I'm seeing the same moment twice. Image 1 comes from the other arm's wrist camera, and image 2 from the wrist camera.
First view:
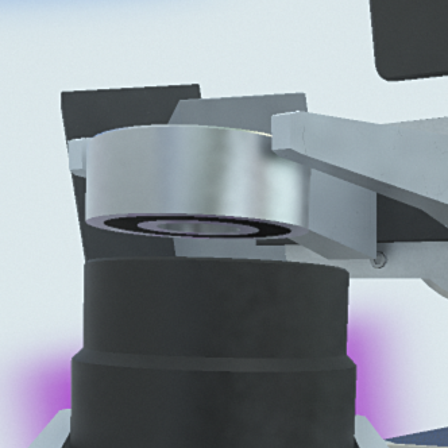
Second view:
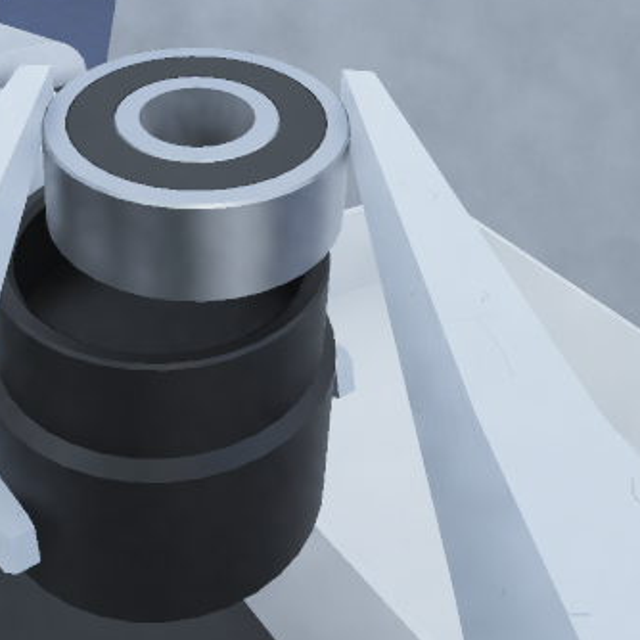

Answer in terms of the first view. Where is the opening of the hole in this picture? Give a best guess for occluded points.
(218, 267)
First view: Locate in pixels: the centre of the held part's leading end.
(198, 228)
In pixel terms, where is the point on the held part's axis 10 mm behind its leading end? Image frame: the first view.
(200, 157)
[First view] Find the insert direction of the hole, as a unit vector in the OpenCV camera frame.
[-0.03, 1.00, 0.07]
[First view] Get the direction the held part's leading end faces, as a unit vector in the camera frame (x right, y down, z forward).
[-0.03, 1.00, 0.07]
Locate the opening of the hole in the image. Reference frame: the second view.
(161, 244)
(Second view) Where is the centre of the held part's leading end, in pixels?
(196, 202)
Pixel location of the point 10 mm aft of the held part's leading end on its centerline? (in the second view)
(197, 121)
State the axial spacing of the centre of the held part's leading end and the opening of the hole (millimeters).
5.6
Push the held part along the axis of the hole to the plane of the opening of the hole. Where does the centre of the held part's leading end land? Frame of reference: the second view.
(195, 245)
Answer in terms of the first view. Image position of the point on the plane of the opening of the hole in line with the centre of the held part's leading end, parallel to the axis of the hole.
(197, 267)
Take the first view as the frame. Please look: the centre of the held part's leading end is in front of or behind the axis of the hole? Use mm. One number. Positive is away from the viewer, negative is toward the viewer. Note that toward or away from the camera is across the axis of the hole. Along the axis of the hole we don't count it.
2.2
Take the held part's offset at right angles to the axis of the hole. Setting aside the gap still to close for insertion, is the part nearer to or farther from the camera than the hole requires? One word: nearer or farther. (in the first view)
farther
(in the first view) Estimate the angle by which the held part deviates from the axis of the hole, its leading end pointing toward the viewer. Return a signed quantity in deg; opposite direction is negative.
-0.2
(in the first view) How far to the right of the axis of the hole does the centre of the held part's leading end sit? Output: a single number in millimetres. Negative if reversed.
-2.9
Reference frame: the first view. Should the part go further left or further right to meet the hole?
right
